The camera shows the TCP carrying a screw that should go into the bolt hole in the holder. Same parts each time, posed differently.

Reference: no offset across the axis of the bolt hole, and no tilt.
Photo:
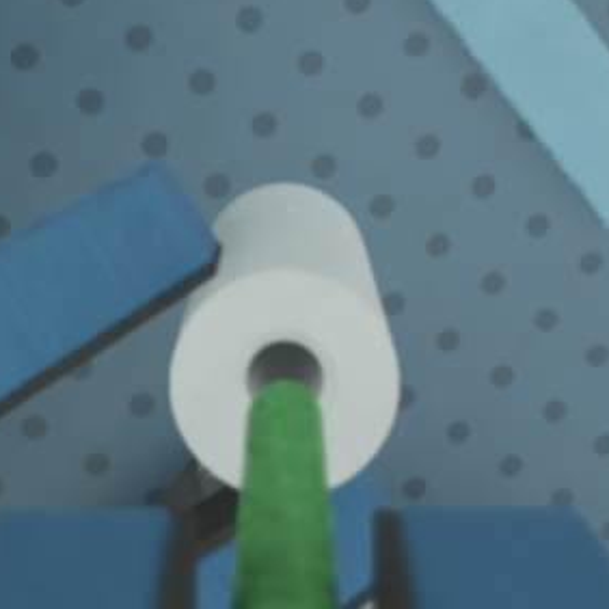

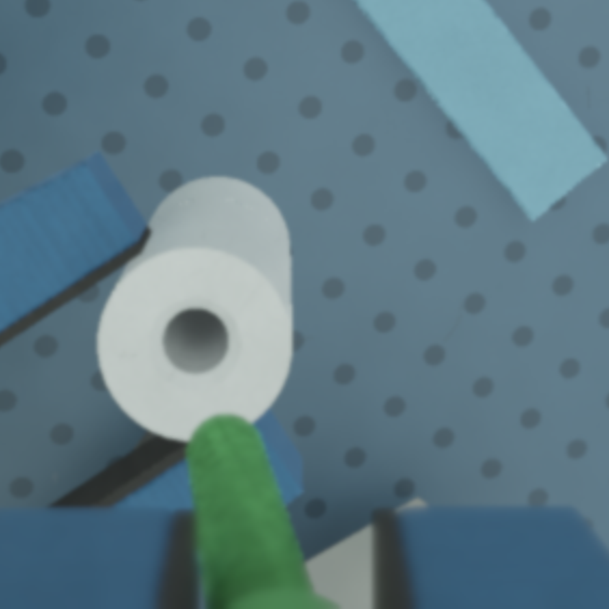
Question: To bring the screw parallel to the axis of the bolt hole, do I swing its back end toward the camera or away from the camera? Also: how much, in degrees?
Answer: away, 5°

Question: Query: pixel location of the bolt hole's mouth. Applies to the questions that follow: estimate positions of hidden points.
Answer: [195, 344]

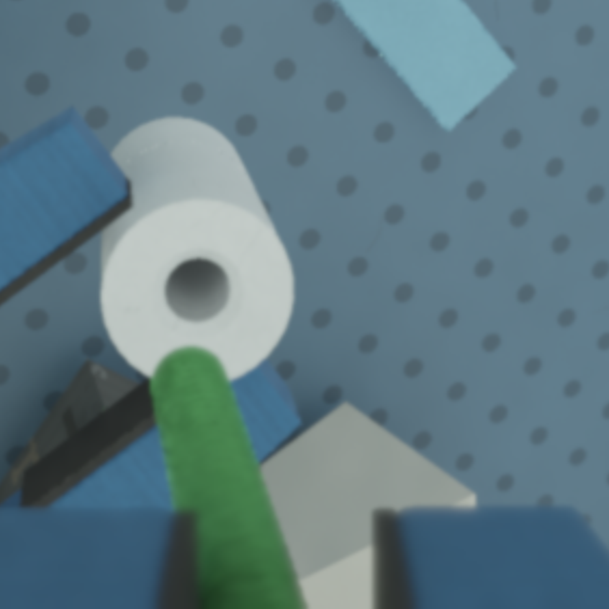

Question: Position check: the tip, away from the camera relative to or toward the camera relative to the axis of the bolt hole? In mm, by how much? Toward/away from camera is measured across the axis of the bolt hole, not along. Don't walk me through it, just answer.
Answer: toward, 3.4 mm

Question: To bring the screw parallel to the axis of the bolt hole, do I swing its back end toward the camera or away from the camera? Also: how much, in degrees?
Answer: toward, 2°

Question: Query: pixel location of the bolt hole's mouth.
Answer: [198, 293]

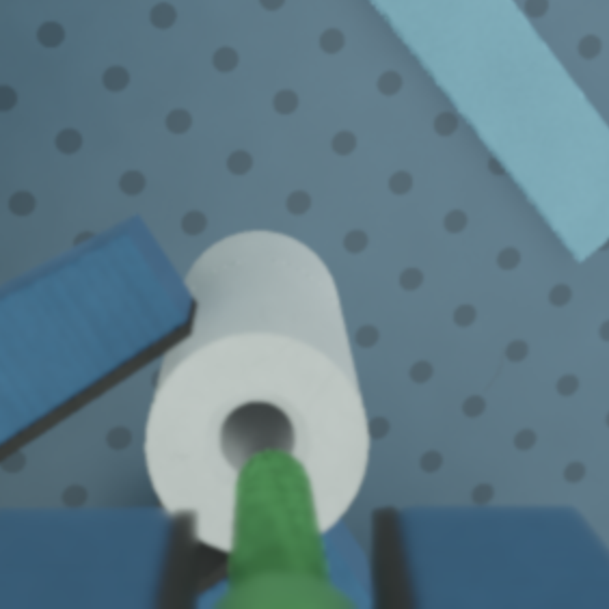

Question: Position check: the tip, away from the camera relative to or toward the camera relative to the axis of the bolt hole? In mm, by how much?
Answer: toward, 0.9 mm

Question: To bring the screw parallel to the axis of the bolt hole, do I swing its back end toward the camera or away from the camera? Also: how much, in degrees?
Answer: away, 9°

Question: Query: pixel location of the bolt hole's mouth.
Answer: [257, 443]

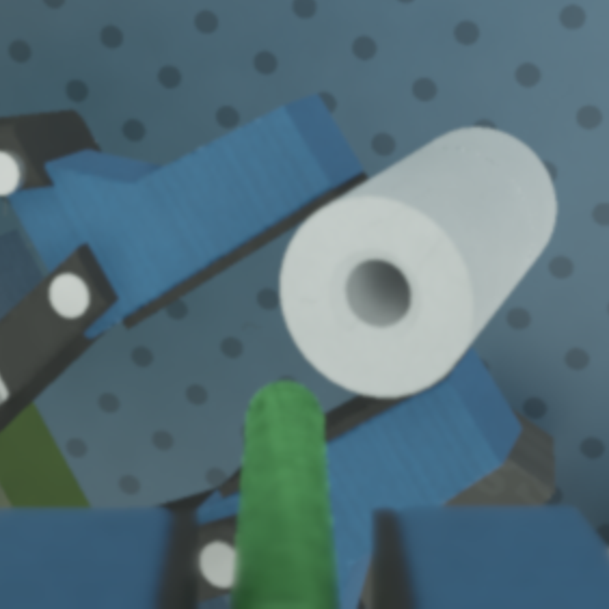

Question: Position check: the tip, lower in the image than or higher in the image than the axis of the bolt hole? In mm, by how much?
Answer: lower, 2.6 mm

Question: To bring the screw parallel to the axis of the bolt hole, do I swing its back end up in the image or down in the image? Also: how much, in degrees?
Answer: down, 2°

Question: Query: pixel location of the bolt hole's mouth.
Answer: [374, 296]

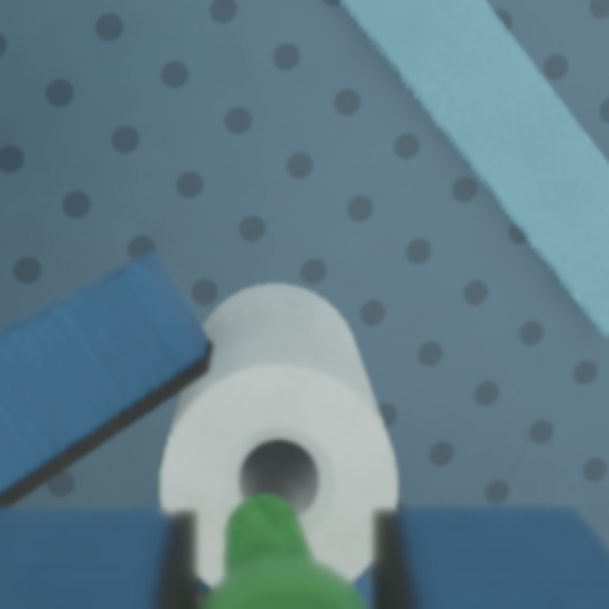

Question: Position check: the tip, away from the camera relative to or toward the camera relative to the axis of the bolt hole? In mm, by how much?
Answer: away, 2.0 mm

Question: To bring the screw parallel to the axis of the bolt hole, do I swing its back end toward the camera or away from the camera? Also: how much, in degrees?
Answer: away, 10°

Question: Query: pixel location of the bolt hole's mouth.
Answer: [279, 485]

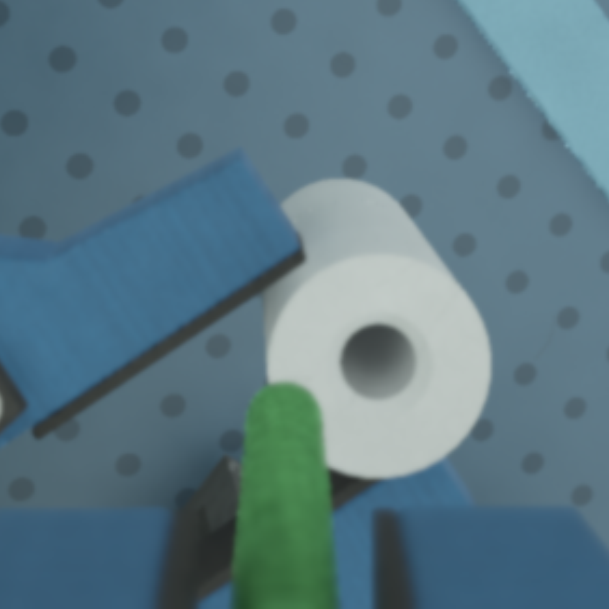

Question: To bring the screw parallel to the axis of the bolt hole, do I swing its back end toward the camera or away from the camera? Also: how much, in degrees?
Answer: 0°

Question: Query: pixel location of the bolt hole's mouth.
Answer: [379, 365]

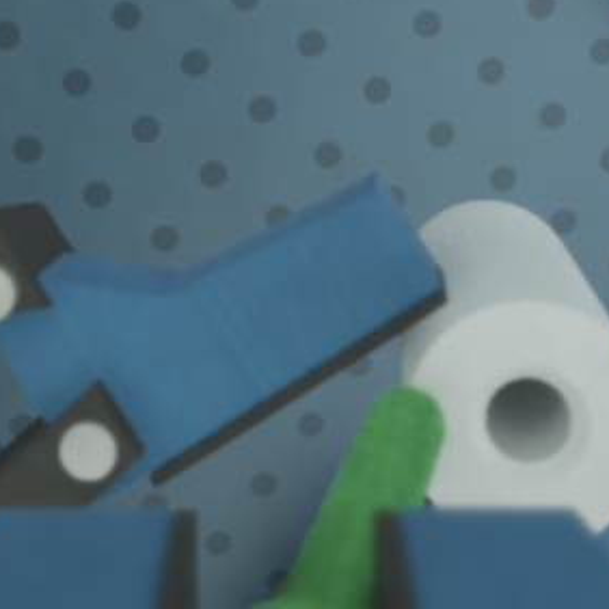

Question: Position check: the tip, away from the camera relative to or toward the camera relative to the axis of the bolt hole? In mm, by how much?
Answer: toward, 1.8 mm

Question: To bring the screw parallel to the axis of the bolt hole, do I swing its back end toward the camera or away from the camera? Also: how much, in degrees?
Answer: away, 2°

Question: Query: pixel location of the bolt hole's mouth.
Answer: [529, 425]
